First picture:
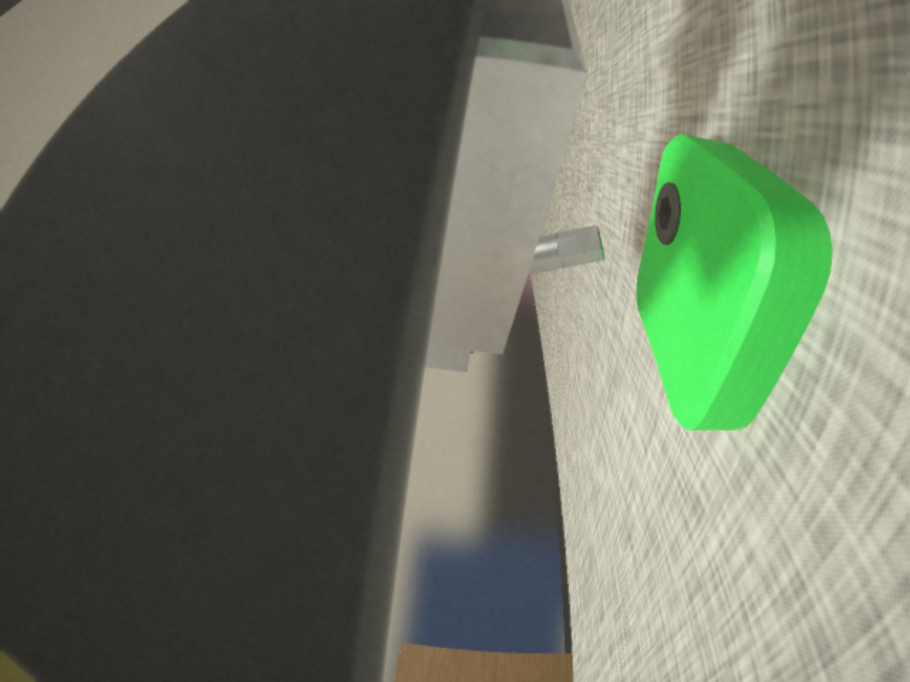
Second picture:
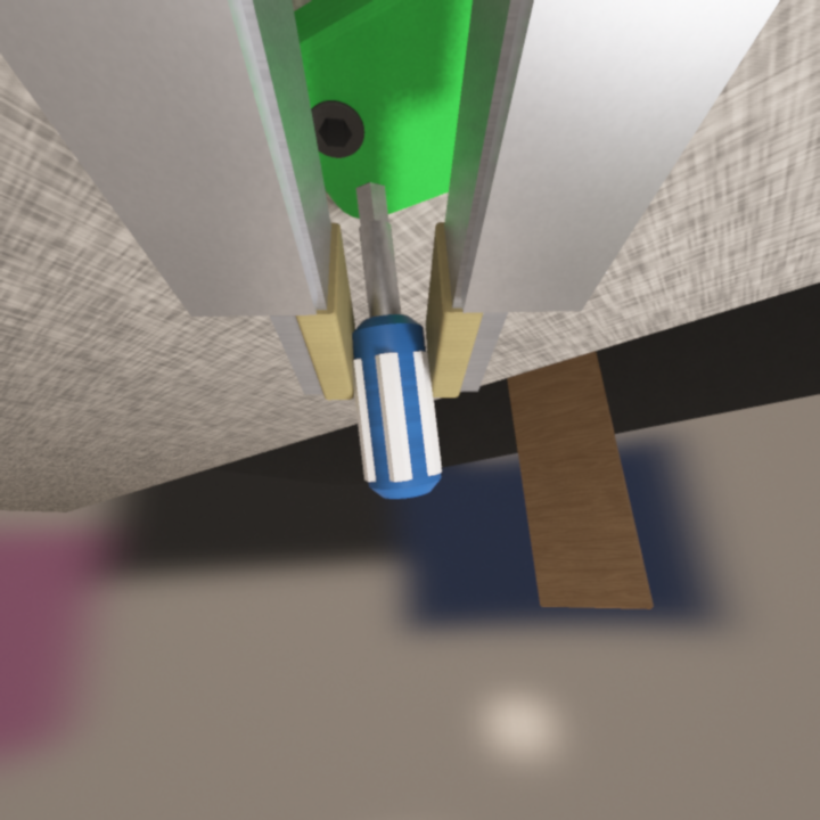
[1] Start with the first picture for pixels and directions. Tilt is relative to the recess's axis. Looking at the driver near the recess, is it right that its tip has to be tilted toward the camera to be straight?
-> No
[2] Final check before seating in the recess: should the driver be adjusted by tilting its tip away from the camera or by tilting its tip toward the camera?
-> It should be adjusted by tilting its tip 12° away from the camera.
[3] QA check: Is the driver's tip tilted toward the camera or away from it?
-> The tip is tilted 12° toward the camera.
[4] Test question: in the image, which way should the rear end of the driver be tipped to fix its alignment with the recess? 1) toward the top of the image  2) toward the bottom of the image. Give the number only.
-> 1
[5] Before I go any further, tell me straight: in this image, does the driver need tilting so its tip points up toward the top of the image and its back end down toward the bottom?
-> No
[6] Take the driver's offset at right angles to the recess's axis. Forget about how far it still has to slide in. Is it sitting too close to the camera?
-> Yes
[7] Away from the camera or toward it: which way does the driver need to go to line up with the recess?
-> away
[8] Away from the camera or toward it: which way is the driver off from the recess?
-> toward
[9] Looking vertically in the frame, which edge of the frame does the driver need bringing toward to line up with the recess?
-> The top edge
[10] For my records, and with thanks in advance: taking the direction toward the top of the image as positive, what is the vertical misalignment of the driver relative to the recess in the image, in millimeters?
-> -8.5 mm
